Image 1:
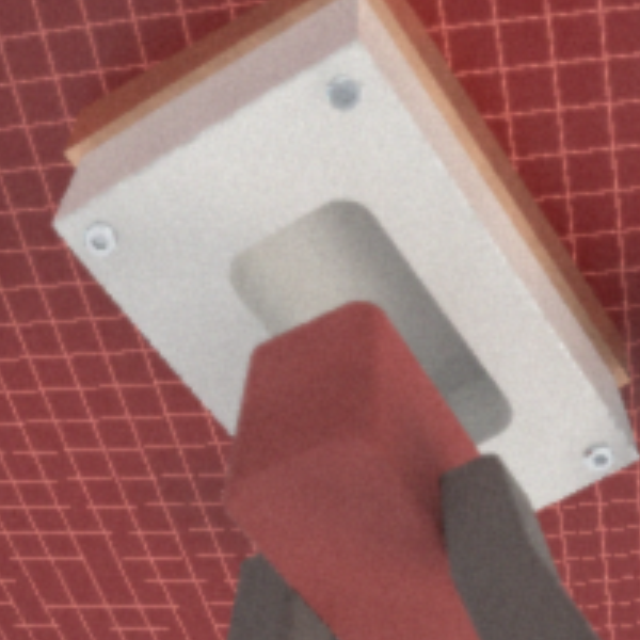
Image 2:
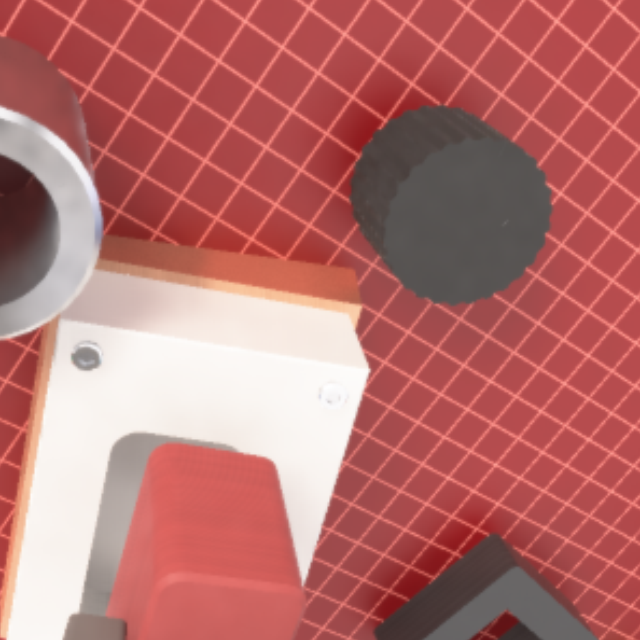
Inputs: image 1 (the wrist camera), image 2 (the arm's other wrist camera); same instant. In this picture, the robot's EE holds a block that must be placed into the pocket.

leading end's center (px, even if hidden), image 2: (184, 559)
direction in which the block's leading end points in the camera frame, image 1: [-0.05, -0.41, 0.91]
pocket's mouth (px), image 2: (157, 553)

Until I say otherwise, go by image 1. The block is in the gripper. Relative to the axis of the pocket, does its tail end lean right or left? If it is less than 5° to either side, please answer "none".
none

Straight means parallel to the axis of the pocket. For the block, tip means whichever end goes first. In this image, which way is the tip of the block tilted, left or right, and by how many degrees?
Right, 3 degrees
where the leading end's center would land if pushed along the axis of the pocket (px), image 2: (183, 520)
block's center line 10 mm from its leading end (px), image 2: (187, 600)
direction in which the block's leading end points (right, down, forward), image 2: [-0.14, -0.46, 0.88]

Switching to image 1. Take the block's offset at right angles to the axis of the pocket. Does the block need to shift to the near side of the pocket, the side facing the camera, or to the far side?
near

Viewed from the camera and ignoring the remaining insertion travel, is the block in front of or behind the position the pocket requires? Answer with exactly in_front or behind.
behind

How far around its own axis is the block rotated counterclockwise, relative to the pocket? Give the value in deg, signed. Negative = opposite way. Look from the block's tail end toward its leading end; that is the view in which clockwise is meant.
-2
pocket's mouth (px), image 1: (376, 349)
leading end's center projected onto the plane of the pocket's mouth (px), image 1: (386, 393)
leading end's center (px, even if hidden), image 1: (388, 437)
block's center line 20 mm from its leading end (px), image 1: (386, 526)
